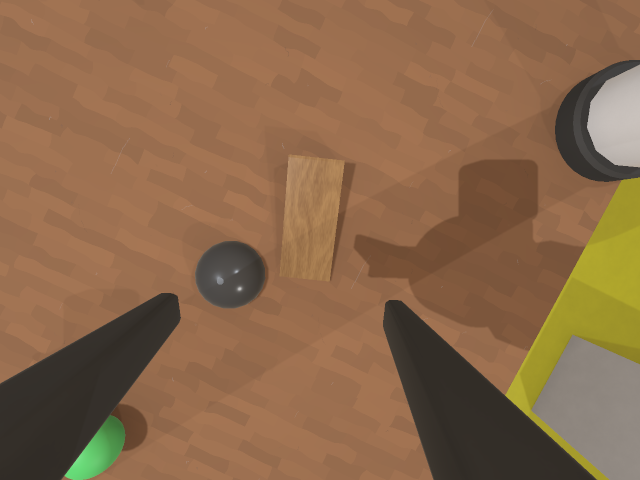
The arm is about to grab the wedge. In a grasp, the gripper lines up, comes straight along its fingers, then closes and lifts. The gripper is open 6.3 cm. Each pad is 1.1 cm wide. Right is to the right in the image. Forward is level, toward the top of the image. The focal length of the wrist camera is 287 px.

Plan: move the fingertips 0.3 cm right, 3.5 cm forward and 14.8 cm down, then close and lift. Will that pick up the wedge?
Yes.
